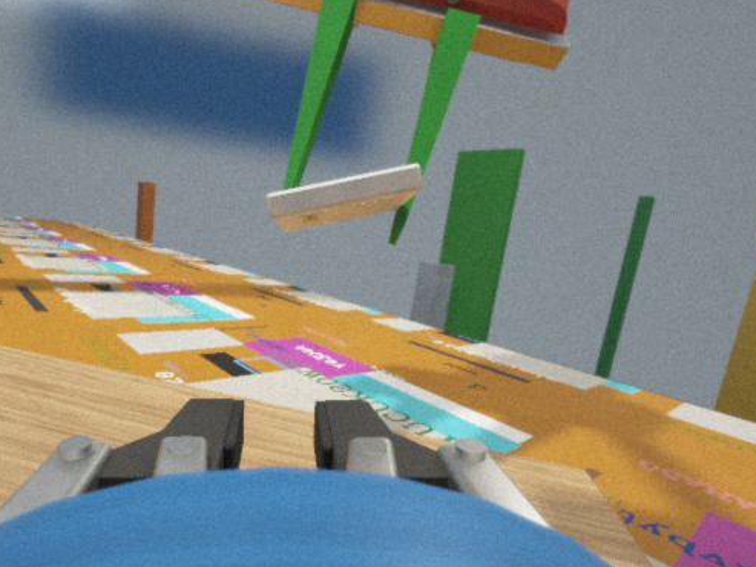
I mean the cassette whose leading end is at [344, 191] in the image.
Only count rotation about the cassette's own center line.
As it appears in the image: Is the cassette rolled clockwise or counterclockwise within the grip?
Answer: Counterclockwise
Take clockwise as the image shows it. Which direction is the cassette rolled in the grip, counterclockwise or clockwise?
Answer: Counterclockwise
